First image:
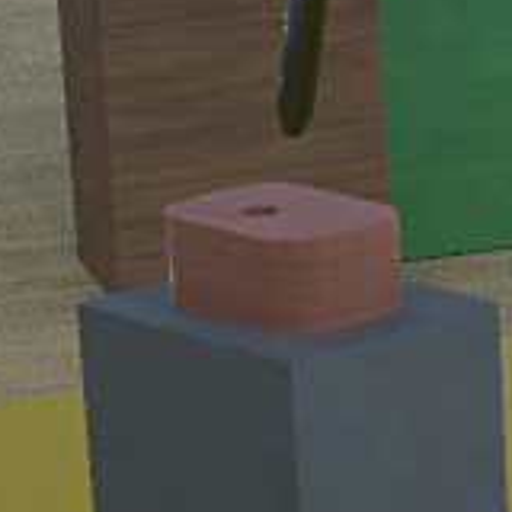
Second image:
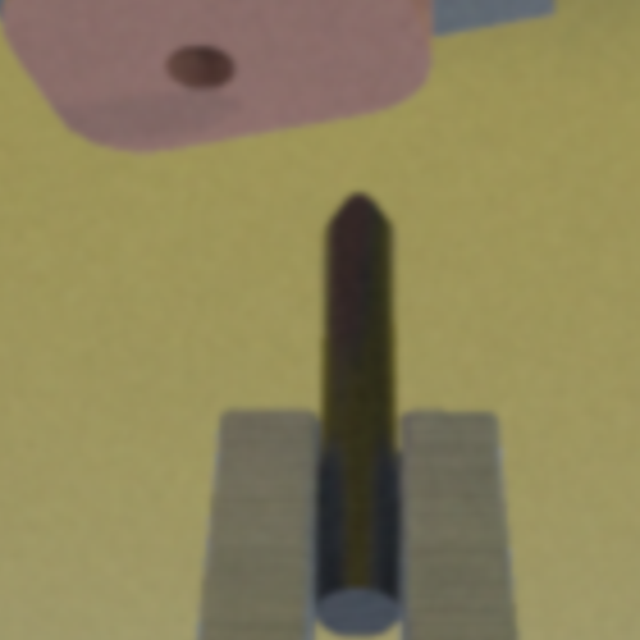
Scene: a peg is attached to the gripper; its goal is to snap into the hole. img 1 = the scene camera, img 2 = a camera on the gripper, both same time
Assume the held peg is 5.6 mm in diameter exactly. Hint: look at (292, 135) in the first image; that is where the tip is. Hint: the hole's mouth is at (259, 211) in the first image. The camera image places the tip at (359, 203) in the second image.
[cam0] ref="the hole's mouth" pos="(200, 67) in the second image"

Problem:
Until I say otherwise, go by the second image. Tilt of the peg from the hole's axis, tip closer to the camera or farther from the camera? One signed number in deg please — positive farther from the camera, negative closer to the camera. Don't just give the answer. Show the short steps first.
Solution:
If it were straight, the peg would be seen about 55° from end-on
It's seen about 44° from end-on
Its back end leans 55 - 44 = 11° closer to the camera, so its tip points farther from the camera
Final answer: 11
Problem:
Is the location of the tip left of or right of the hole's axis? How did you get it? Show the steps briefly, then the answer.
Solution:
Tip at (359, 203), hole at (200, 67)
Gap along the axis ≈ 13.8 mm
Pushed straight in, it lands at (361, 66)
Its miss has a component of 160.3 px right
Scale that way ≈ 12.14 px/mm
Offset = 160.3 / 12.14 = 13.2 mm
Final answer: Right
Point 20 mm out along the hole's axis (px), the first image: (251, 75)
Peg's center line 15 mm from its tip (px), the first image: (305, 30)
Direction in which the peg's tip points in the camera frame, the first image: [-0.15, 0.96, 0.22]
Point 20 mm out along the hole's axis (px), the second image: (187, 270)
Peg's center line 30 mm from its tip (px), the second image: (358, 505)
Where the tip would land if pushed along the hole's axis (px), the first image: (297, 230)
